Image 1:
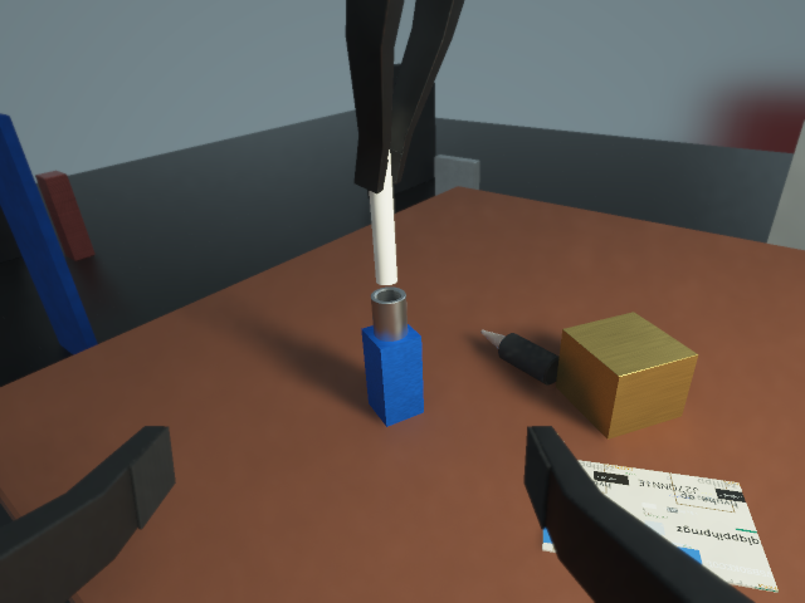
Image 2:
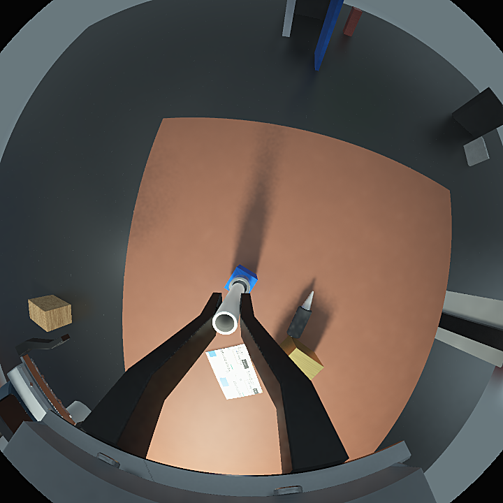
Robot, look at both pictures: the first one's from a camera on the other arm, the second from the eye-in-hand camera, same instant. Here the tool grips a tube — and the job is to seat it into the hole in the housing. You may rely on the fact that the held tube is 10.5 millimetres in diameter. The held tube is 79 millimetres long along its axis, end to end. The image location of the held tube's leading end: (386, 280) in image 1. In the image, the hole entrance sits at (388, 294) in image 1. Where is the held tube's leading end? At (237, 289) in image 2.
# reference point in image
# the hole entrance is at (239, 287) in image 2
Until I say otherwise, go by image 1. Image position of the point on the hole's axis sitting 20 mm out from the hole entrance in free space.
(385, 257)
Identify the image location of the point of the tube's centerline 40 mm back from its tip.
(381, 201)
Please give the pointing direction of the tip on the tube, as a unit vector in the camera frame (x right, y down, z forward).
[0.04, 0.87, 0.49]
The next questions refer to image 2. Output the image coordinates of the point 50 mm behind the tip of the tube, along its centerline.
(231, 305)
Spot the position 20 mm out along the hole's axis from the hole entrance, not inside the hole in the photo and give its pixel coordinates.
(237, 292)
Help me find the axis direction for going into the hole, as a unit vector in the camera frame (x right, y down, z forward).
[0.00, 0.01, 1.00]
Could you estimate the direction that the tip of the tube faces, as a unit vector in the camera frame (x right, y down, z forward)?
[0.00, 0.01, 1.00]
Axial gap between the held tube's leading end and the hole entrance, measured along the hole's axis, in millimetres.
8.2 mm
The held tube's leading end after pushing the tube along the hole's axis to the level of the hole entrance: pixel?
(238, 287)
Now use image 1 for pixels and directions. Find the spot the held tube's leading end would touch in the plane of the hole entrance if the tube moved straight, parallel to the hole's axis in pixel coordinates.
(387, 295)
